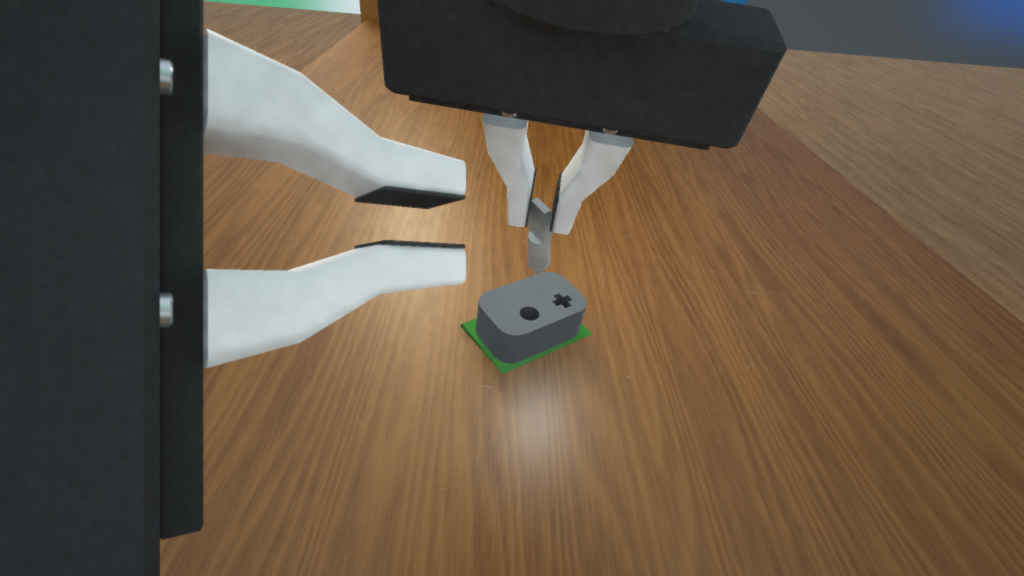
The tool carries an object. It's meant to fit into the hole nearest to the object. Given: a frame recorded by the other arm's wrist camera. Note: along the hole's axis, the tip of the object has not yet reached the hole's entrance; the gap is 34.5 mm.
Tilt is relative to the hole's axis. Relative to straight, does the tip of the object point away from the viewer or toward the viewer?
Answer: away
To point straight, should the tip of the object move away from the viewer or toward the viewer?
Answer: toward
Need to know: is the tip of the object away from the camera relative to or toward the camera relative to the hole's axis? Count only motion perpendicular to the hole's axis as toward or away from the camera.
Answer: Toward
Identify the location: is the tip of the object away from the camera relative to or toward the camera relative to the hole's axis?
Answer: Toward
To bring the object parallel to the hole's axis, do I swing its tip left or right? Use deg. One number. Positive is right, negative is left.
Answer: -6
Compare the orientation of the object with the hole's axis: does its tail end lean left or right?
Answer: Left
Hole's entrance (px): (529, 313)
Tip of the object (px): (538, 267)
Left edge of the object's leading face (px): (531, 266)
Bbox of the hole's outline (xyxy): [519, 306, 539, 320]
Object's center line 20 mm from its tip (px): (539, 240)
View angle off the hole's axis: 47 degrees
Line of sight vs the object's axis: 38 degrees
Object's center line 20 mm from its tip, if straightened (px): (545, 233)
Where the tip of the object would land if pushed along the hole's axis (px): (527, 319)
